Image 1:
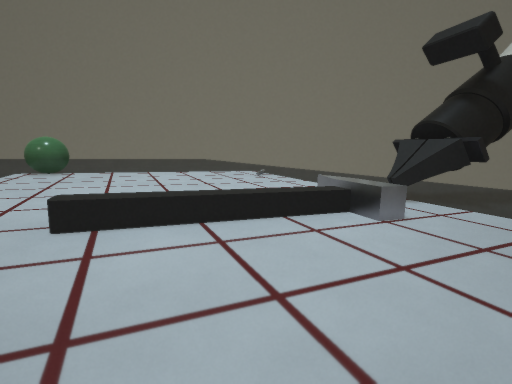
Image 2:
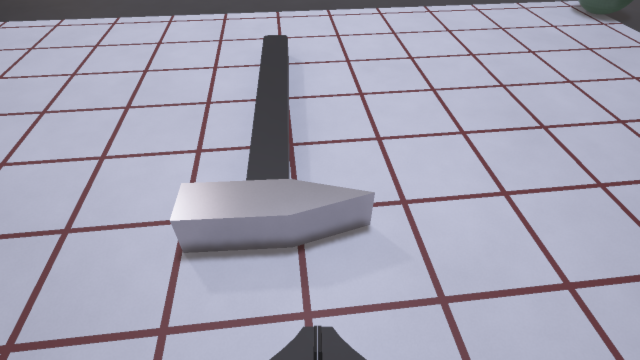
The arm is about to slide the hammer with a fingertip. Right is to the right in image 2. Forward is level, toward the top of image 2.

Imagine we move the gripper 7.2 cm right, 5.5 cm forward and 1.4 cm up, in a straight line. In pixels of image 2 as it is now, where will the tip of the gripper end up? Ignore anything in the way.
[488, 200]

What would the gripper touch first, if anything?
Nothing

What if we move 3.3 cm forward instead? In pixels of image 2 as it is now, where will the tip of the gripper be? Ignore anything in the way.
[318, 261]

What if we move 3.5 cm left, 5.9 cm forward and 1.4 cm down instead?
[246, 232]
